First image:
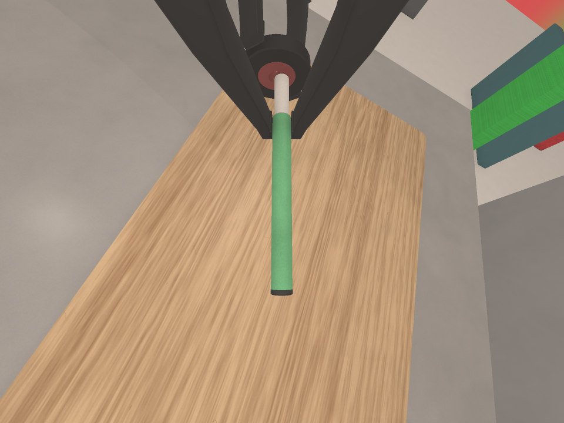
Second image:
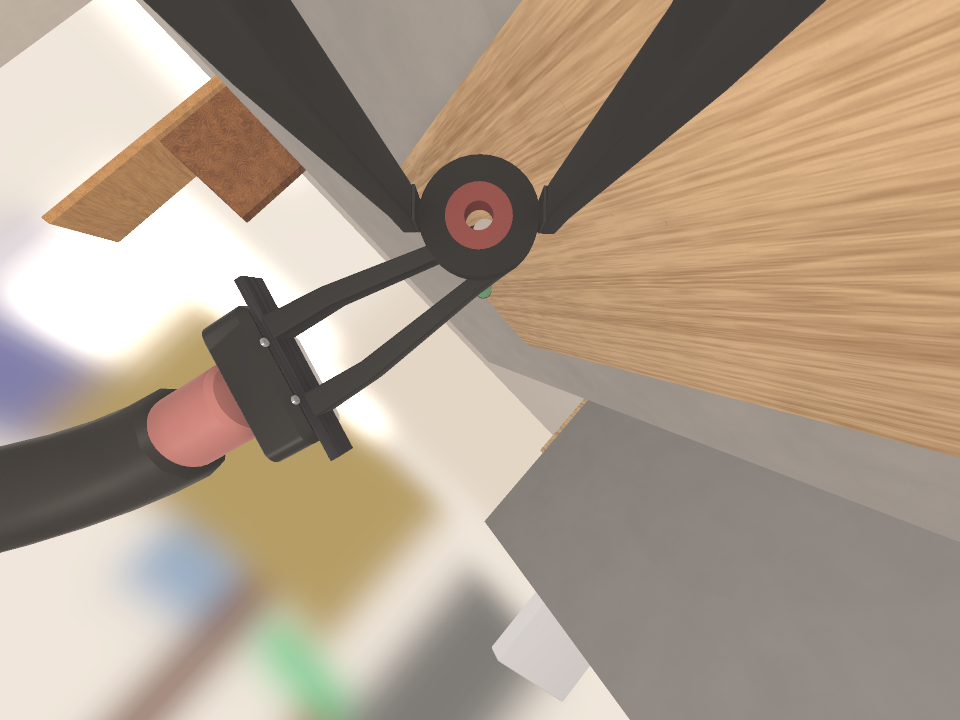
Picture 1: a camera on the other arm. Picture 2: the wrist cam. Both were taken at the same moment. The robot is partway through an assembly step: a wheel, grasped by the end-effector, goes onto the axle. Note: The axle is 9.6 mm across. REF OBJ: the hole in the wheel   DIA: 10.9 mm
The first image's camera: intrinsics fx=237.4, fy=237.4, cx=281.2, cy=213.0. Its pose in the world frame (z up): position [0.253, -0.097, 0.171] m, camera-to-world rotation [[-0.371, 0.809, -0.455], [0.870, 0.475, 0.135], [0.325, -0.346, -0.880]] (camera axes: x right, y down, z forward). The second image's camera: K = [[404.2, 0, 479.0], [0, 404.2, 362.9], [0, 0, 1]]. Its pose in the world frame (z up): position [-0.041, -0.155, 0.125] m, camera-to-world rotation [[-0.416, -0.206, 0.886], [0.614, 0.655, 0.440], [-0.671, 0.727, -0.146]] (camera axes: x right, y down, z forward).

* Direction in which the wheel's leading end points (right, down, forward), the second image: [0.03, -0.01, 1.00]
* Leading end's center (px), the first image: (276, 77)
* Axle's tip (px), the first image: (281, 79)
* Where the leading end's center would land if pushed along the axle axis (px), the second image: (479, 224)
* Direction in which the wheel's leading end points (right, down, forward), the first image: [0.01, 0.98, -0.18]
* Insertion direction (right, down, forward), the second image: [0.00, -0.01, 1.00]
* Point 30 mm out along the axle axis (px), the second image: (486, 201)
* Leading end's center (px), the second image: (479, 223)
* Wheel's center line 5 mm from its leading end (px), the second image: (479, 219)
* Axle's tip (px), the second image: (485, 230)
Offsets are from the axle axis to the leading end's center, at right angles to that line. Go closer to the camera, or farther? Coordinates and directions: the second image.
Closer.
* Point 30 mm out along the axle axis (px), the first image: (281, 41)
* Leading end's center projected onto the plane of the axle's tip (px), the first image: (276, 78)
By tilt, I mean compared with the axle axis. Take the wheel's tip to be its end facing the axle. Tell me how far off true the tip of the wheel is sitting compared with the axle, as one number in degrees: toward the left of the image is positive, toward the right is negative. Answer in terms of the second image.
-1.7°
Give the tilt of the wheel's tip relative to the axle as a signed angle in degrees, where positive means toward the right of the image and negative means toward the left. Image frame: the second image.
+1.7°
